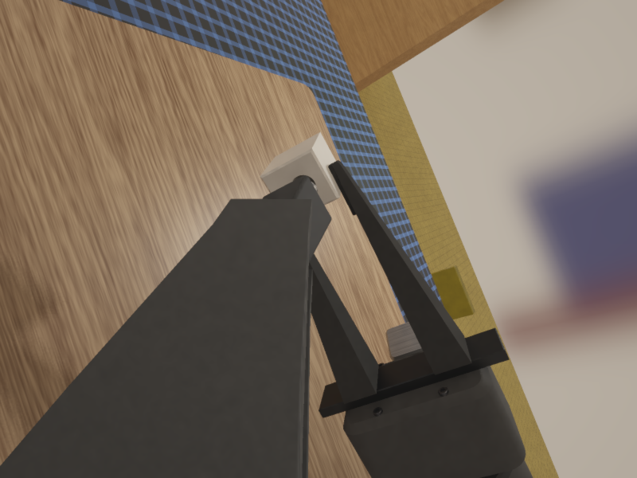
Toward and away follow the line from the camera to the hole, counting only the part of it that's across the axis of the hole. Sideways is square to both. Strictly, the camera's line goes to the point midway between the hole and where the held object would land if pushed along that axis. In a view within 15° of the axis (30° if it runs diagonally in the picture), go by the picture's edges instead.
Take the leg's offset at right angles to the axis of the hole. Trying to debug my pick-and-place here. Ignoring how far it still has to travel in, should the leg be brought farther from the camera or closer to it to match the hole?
Farther
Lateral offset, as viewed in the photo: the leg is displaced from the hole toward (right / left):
Right
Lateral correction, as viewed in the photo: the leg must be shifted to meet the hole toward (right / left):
Left
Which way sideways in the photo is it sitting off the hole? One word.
right
